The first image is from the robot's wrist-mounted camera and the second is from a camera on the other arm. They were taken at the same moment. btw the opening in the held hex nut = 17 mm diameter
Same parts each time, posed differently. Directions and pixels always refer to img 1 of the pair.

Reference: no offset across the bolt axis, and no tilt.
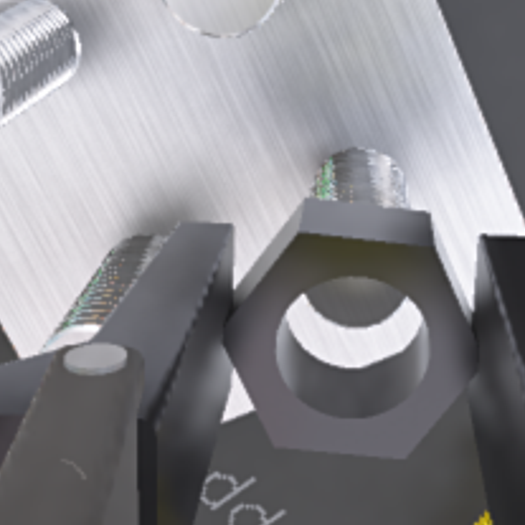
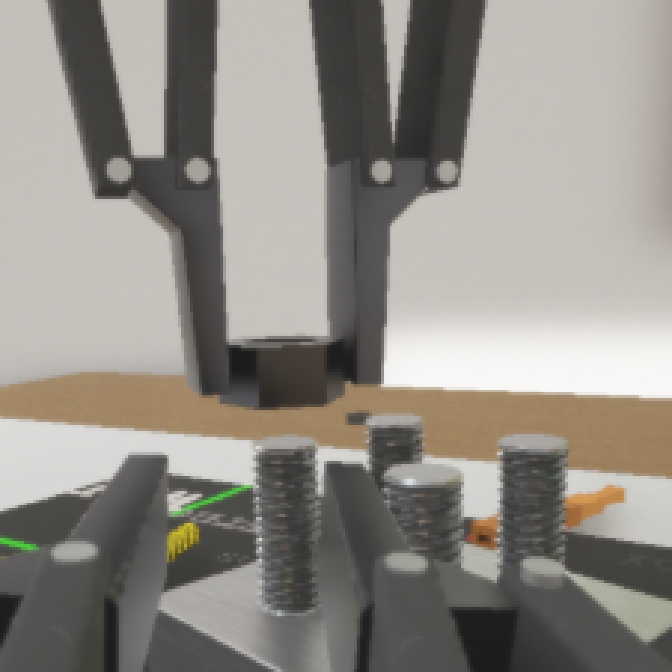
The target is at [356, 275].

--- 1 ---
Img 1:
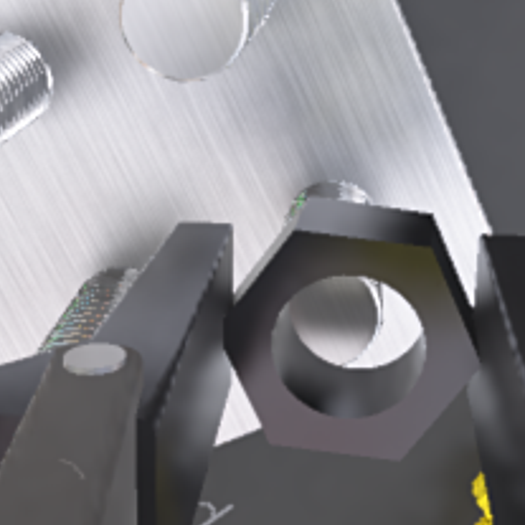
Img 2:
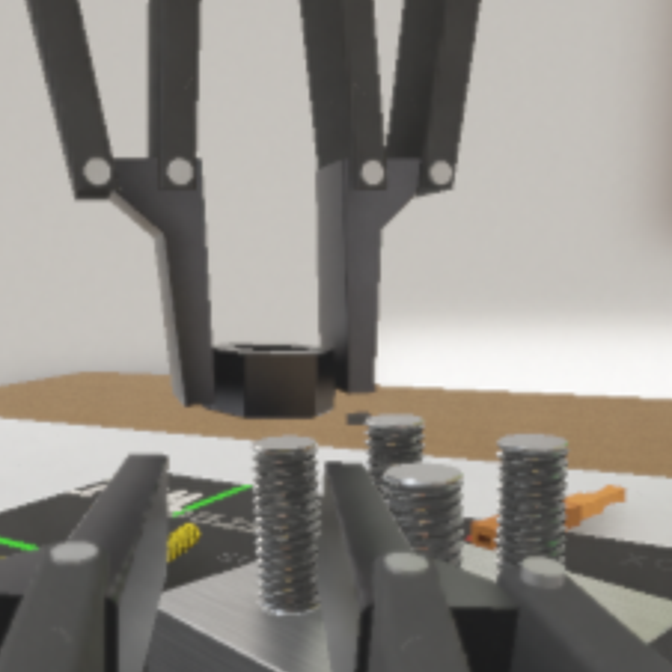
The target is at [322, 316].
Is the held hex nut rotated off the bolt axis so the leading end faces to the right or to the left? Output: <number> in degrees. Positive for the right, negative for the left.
4
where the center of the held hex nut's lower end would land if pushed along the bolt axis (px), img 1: [359, 278]

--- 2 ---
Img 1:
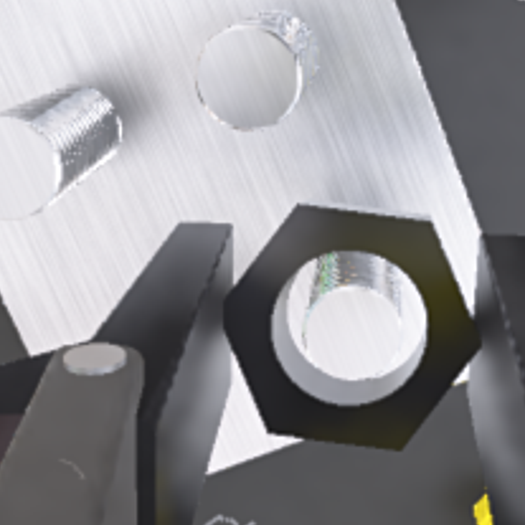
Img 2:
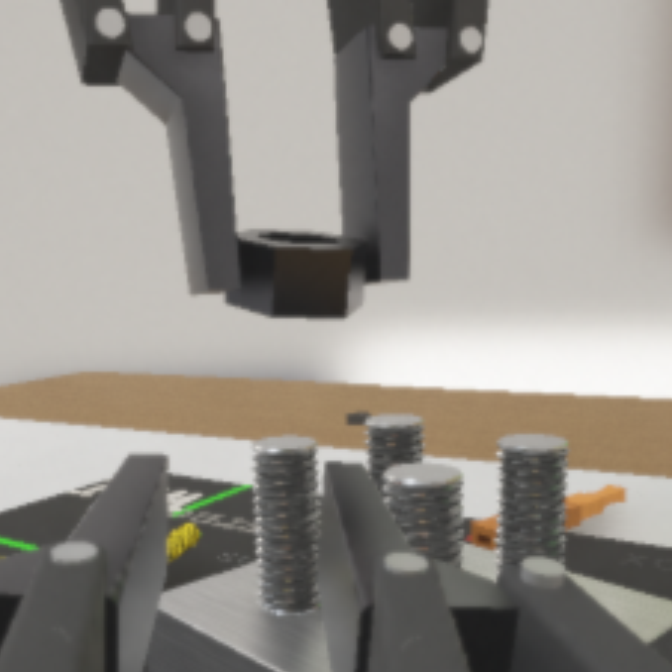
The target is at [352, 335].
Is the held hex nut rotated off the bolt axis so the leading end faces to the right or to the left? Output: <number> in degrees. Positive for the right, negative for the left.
3
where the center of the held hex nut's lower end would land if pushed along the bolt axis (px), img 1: [362, 244]

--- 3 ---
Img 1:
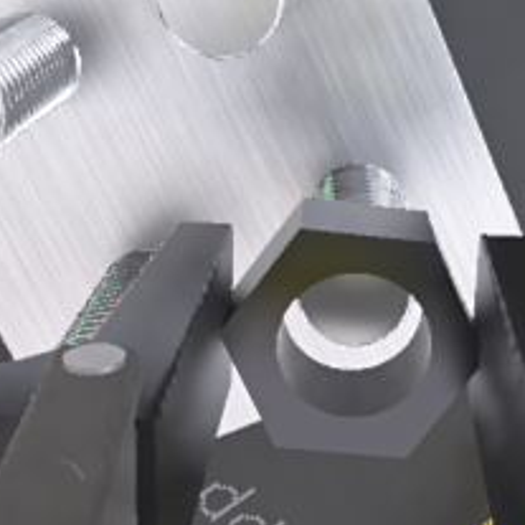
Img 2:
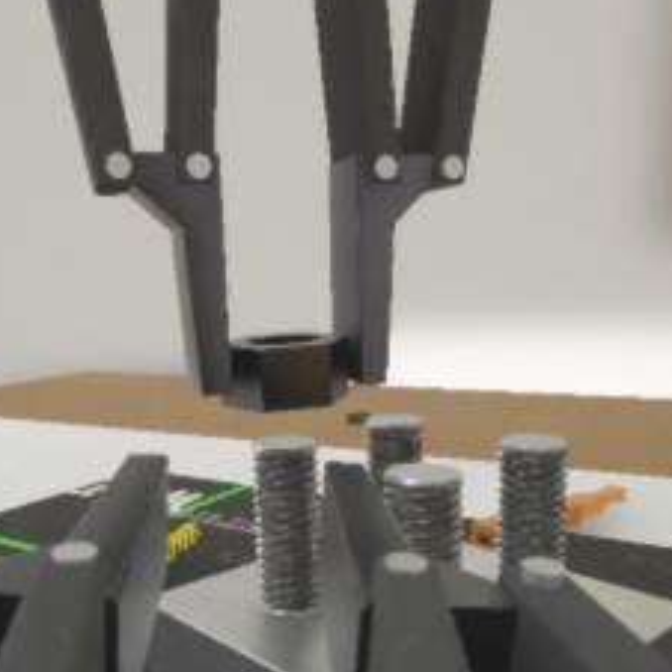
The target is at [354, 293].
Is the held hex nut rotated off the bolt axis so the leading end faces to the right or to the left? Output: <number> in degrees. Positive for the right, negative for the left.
-2
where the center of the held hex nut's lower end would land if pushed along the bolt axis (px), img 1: [354, 275]

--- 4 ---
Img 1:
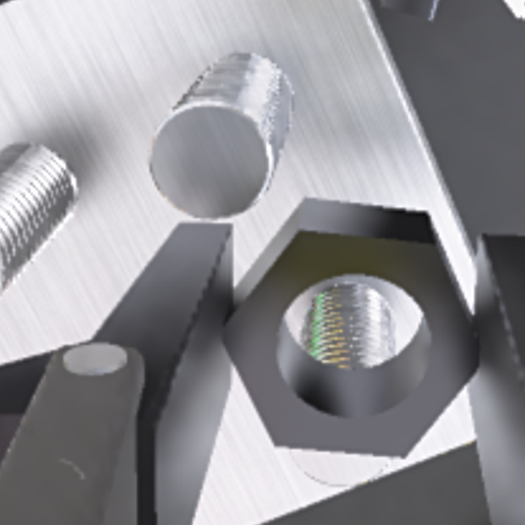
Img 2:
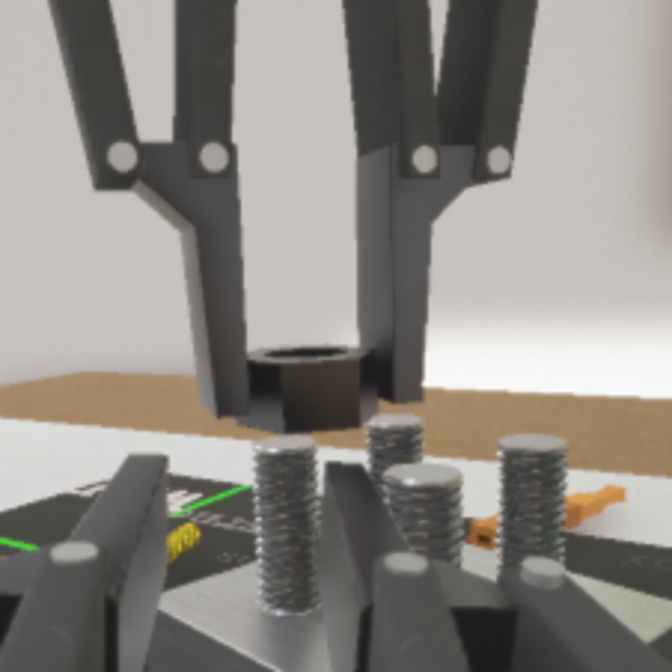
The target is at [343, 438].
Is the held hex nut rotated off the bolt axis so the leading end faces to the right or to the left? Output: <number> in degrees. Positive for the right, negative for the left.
-1
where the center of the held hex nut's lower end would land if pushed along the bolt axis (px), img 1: [355, 277]

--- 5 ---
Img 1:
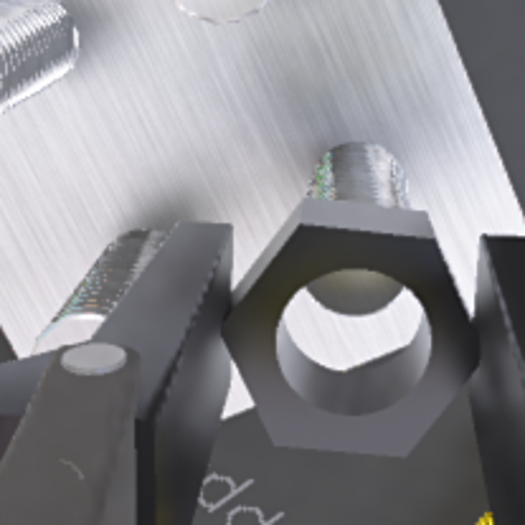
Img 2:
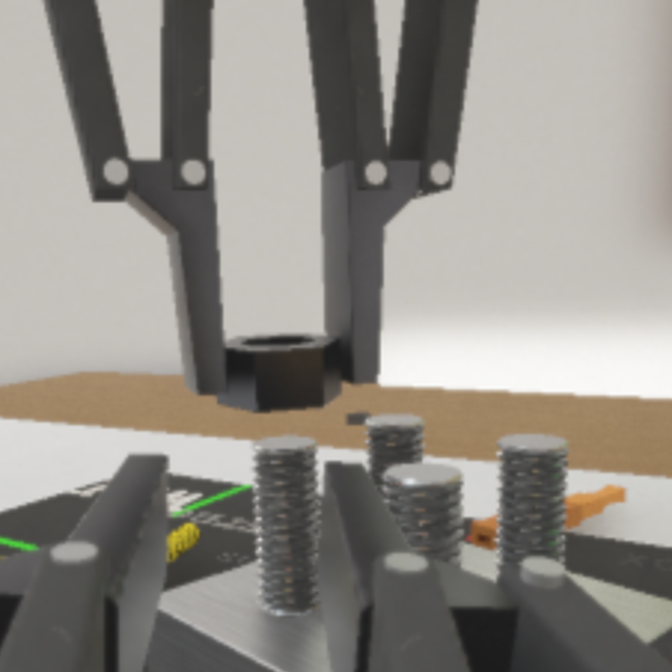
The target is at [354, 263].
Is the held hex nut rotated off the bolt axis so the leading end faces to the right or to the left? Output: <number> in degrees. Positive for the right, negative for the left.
-1
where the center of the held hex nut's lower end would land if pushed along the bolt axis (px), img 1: [354, 279]
